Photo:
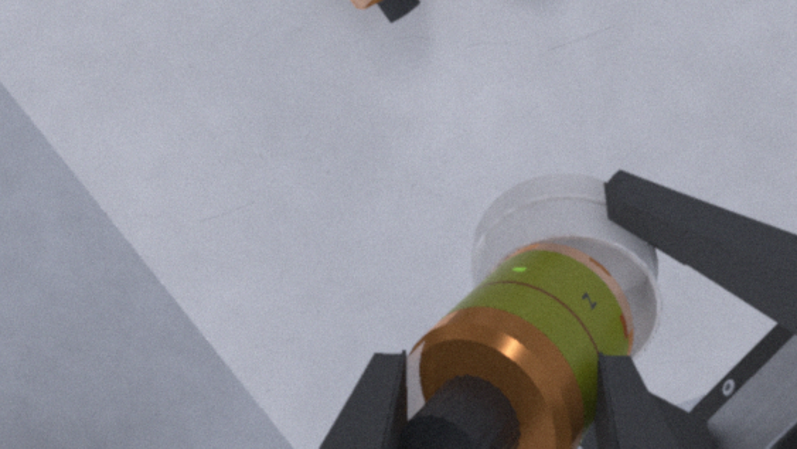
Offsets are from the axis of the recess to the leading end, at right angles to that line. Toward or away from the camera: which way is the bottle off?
Toward the camera
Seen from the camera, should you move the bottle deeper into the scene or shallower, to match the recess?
Deeper
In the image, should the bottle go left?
No
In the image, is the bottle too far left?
Yes
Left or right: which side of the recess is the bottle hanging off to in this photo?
left
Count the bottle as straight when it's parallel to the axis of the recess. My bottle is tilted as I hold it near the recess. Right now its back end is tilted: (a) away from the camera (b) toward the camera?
b
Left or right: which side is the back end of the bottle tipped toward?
Left
